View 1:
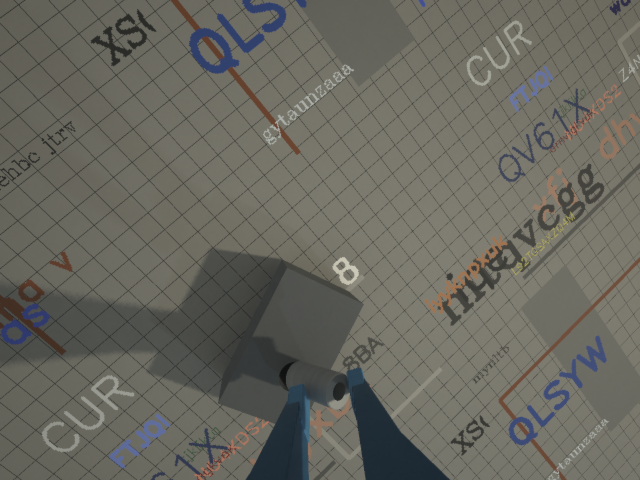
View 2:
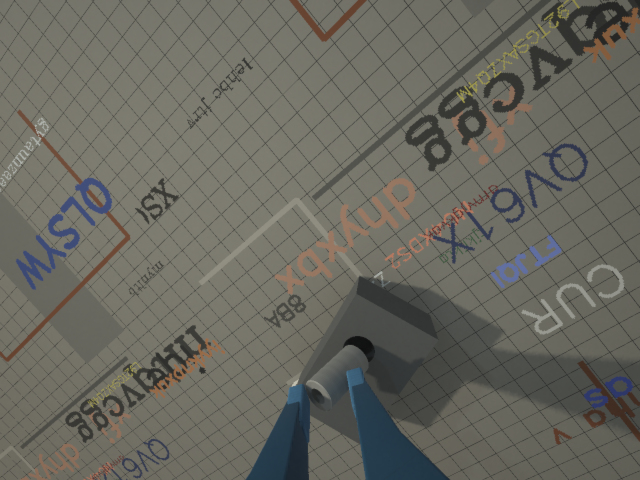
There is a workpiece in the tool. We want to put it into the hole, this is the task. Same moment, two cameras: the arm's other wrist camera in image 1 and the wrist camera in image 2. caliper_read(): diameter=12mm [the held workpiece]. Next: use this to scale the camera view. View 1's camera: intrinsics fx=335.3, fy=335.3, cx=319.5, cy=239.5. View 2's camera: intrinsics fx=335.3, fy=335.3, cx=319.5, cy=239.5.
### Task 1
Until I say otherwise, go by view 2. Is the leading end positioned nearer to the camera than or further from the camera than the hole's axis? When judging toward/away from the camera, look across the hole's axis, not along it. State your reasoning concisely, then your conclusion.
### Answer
View 2: leading end at (355, 358), hole at (358, 350)
View 1: leading end at (298, 376), hole at (294, 376)
Let g be the gap along the axis, d the offset away from view 2's camera, and s the offset to the right in view 2
s ≈ -0.8 mm
In view 2 it looks 3.1 mm out along the axis: 0.51 g + 0.86 d = 3.1
In view 1 it looks 0.4 mm out along the axis: 0.48 g - 0.84 d - 0.26 s = 0.4
Solving: g = 3.3 mm, d = 1.7 mm
Final answer: Further
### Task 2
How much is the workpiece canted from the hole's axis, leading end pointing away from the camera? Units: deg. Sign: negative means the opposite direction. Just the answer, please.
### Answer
-13
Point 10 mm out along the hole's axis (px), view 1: (298, 390)
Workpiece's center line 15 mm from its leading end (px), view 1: (323, 385)
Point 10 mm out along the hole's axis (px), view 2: (357, 365)
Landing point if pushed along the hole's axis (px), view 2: (356, 354)
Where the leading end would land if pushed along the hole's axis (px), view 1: (297, 372)
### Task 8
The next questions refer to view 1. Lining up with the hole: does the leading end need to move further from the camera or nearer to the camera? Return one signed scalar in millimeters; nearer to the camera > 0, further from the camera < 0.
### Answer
-1.4
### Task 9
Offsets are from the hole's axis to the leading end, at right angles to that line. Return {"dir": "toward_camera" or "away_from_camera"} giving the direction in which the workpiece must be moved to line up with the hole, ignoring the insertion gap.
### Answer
{"dir": "away_from_camera"}
